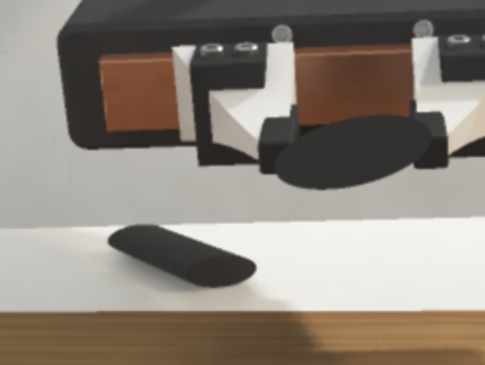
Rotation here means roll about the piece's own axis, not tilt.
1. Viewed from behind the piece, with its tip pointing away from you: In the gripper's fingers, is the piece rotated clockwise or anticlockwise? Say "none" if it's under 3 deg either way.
Clockwise
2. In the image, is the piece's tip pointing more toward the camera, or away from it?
Toward
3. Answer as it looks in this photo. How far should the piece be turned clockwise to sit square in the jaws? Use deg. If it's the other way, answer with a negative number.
11
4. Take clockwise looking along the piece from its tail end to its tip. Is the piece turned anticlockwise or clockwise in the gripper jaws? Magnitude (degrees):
Clockwise, 11 deg
